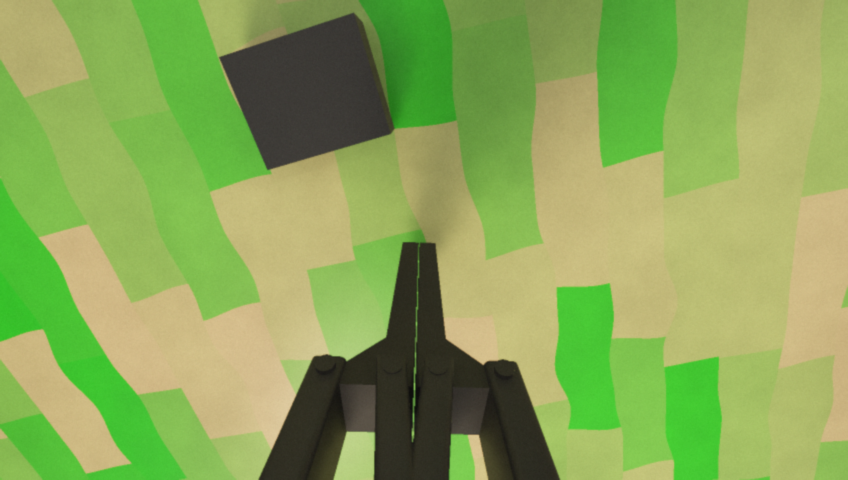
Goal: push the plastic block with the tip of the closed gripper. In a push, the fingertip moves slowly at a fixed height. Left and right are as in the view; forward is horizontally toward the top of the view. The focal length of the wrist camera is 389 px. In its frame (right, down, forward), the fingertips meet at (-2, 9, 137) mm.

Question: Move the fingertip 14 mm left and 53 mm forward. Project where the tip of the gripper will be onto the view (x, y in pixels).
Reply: (370, 106)

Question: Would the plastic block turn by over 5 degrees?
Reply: Yes

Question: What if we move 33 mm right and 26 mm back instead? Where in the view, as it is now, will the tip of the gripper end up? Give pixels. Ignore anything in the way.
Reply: (507, 326)

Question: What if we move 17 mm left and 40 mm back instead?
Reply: (375, 357)

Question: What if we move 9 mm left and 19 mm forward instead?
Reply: (391, 214)
